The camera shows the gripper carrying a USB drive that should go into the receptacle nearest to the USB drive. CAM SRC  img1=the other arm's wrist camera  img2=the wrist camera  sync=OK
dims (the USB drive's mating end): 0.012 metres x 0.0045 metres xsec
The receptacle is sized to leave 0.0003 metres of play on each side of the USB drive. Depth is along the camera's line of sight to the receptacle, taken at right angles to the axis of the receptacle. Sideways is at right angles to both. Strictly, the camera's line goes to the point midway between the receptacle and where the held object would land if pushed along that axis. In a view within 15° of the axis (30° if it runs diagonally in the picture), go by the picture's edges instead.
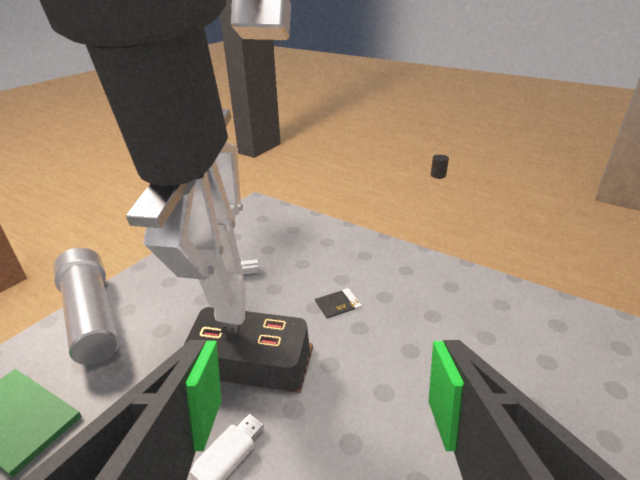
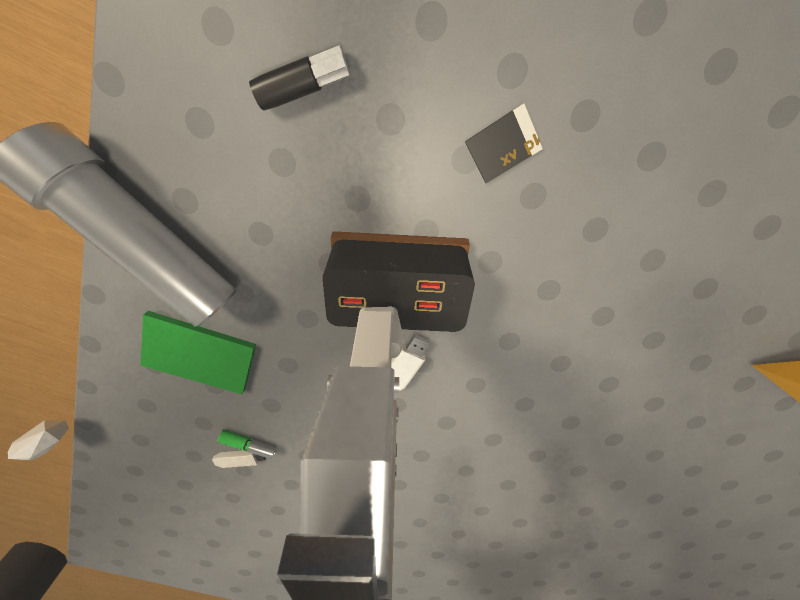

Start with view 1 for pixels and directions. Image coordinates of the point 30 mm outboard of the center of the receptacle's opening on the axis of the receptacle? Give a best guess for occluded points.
(200, 304)
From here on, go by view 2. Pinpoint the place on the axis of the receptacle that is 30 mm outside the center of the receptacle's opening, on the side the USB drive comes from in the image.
(344, 341)
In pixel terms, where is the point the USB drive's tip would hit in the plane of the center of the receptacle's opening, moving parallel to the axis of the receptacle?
(377, 302)
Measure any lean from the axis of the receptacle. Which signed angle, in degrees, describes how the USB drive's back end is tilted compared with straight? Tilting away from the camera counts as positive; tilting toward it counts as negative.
-15°
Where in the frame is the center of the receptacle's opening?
(352, 302)
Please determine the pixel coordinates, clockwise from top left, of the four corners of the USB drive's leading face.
(365, 301), (388, 301), (388, 308), (366, 309)
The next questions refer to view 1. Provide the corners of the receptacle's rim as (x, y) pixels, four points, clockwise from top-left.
(203, 328), (221, 330), (218, 336), (201, 334)
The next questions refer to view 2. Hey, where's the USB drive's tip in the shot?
(377, 305)
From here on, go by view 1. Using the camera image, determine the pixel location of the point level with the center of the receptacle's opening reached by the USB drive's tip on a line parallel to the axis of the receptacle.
(230, 334)
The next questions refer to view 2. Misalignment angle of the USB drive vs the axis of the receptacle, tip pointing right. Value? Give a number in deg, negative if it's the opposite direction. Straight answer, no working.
-4
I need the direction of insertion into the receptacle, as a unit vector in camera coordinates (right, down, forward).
[0.02, -0.62, 0.78]
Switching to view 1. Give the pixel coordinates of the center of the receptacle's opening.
(211, 332)
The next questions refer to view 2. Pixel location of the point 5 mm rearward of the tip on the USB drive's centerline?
(377, 309)
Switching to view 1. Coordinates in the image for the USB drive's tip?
(230, 332)
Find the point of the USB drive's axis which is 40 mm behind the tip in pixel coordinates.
(229, 284)
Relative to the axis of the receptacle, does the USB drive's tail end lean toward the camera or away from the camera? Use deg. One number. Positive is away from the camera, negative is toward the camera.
8
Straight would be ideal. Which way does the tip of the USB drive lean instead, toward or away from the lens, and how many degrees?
Toward the lens, 8°
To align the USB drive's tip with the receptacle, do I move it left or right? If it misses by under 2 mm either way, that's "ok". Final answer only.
left
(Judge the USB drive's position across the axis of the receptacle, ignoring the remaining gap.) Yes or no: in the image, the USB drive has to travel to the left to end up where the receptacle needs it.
Yes
